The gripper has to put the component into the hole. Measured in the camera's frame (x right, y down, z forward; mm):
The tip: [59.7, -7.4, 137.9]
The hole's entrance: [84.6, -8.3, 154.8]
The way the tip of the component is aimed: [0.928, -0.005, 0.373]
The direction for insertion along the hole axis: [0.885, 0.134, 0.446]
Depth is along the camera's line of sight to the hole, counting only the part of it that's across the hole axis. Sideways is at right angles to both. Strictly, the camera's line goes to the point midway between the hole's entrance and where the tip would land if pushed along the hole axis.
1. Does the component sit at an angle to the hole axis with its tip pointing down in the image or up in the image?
up
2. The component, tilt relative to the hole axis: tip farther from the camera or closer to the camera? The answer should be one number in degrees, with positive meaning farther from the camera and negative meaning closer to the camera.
-3
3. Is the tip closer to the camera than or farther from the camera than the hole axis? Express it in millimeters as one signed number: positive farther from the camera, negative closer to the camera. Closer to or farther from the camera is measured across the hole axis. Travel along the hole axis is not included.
-4.9
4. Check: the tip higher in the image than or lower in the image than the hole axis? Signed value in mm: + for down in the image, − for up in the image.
3.9
